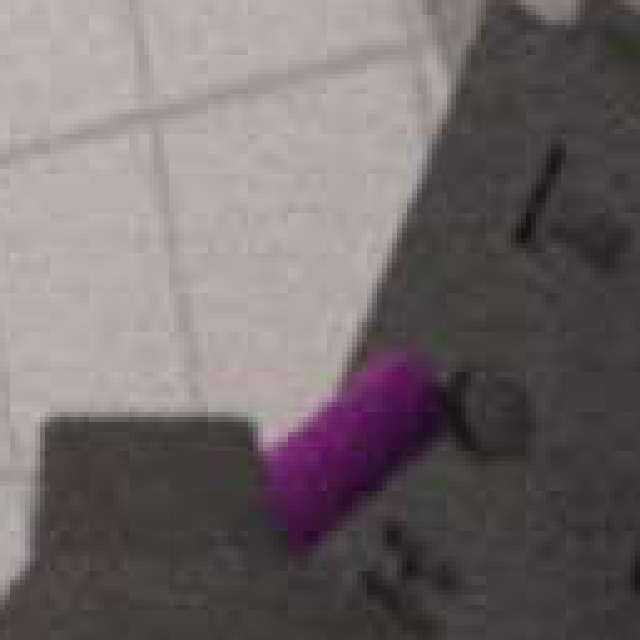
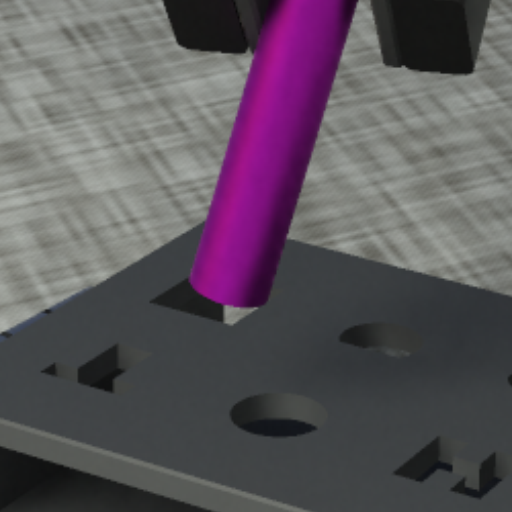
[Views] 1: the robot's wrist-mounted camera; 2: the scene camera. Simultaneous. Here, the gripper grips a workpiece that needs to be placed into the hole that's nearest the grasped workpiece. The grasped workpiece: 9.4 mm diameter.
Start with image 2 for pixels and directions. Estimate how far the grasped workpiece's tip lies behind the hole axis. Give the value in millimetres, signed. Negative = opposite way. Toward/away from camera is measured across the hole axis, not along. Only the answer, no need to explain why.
2.0
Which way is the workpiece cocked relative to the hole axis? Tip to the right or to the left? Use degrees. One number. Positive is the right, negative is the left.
-14
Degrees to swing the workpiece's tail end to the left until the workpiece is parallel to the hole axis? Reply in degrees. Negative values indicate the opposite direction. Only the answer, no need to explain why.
14
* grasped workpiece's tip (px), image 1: (410, 398)
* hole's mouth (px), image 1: (489, 417)
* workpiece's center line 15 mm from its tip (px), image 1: (314, 479)
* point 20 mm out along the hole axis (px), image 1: (369, 471)
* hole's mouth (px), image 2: (278, 414)
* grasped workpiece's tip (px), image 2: (228, 288)
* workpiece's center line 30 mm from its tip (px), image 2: (298, 51)
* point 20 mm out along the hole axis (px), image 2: (282, 256)
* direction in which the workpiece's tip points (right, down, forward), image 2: [-0.29, 0.89, 0.34]
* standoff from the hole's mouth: 15.1 mm
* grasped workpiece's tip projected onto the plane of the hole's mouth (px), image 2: (227, 406)
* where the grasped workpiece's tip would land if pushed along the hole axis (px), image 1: (500, 361)
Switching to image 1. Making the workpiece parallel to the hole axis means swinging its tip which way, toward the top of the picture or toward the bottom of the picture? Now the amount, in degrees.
down, 13°
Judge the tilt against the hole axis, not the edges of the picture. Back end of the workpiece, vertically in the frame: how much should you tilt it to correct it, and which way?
13°, up
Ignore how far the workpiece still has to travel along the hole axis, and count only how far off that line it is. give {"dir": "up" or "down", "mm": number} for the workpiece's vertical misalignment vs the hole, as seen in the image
{"dir": "up", "mm": 4.7}
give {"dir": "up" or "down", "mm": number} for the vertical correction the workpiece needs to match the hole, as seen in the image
{"dir": "down", "mm": 4.7}
